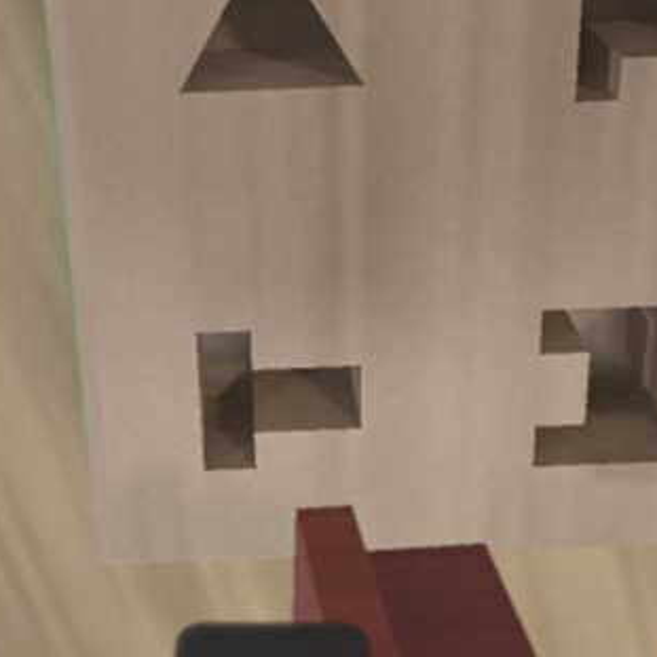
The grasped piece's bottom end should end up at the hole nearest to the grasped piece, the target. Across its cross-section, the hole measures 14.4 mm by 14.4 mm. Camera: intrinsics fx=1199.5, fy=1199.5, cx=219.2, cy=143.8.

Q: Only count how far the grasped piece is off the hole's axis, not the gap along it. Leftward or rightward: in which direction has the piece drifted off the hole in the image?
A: Rightward
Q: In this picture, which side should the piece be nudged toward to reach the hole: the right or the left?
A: It should be nudged toward the left.
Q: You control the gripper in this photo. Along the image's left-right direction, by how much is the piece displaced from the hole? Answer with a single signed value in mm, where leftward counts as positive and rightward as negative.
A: -6.4 mm
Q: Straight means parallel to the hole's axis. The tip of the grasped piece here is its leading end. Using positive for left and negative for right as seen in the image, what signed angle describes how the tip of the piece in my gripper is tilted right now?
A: 5°
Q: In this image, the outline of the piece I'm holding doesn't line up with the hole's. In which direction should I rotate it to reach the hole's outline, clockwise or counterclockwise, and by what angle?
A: Counterclockwise, 3°.
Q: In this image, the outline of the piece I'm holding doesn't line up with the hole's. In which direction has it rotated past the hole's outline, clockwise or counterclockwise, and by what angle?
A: Clockwise, 3°.
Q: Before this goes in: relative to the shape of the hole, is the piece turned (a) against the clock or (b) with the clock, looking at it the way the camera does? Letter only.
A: b
